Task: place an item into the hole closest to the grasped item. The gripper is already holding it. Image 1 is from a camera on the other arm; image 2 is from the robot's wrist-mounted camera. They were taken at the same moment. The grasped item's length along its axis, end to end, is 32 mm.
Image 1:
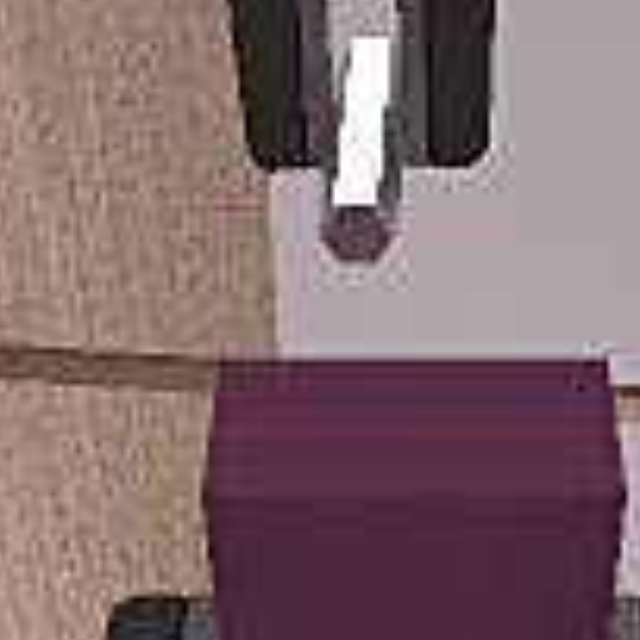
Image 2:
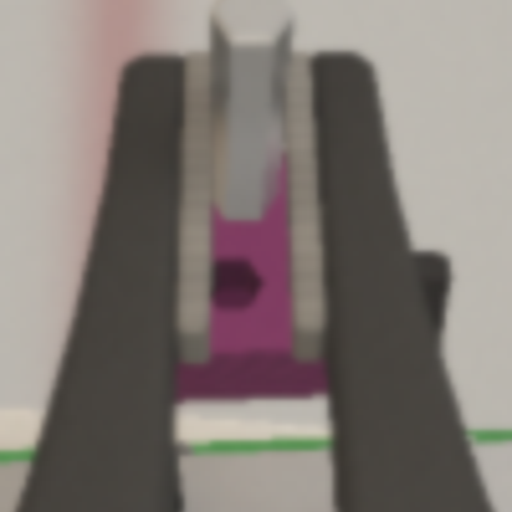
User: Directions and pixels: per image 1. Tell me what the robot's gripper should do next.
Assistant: Shift the item 1.0 mm left and 2.9 mm farther from the camera. Then push it straight in.
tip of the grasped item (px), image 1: (356, 236)
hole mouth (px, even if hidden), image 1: (333, 449)
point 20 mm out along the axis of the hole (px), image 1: (341, 305)
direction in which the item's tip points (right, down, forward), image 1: [-0.03, 0.71, -0.70]
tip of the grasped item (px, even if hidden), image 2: (242, 195)
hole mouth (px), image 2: (232, 283)
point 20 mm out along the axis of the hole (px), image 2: (230, 203)
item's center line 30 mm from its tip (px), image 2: (251, 24)
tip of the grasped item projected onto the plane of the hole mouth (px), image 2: (243, 304)
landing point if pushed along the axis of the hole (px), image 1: (348, 420)
